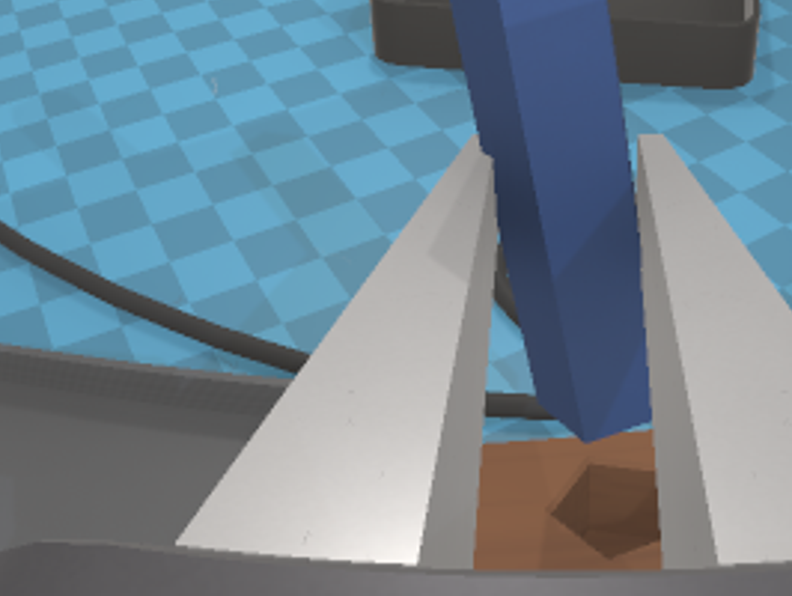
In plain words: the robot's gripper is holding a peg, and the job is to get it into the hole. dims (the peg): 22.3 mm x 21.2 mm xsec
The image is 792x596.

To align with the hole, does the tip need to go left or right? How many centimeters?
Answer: right, 0.33 cm
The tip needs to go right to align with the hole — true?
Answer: yes
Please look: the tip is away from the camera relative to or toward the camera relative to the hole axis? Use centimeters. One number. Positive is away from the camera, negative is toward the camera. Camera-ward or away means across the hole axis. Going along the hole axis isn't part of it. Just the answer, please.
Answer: +0.87
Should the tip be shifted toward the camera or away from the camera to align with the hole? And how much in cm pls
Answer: toward, 0.87 cm
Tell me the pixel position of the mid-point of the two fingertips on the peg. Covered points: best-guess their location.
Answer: (567, 168)
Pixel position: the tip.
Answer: (605, 395)
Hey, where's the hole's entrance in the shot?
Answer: (620, 503)
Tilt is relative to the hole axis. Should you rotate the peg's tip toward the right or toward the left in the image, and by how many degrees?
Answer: Toward the left, 8°
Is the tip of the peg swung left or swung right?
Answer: It's swung right.
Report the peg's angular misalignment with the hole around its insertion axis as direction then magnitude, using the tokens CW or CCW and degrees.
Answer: CW 7
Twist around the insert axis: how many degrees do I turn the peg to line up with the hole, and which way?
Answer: 7°, counterclockwise
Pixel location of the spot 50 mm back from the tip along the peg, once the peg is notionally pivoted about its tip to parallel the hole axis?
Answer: (612, 140)
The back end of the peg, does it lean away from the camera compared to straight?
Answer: No
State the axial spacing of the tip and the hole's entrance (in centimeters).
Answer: 1.81 cm
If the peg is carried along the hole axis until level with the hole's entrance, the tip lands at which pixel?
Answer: (603, 467)
